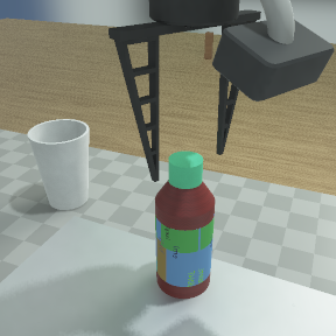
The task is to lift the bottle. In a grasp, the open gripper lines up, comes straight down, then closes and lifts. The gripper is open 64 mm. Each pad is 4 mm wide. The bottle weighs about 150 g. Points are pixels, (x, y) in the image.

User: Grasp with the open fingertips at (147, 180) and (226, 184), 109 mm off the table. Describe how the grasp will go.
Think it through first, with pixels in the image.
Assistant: Way in: clear.
The fingers overlap it by 20 mm from their tips.
Width at the pads: 27 mm
Once gripped, the pads press on it head-on.
Weight: about 150 g
Center of mass: (184, 232), 3 mm horizontally from the middle of where it's gripped
The pads can hold that.
Answer: It's held firmly, and lifts cleanly.
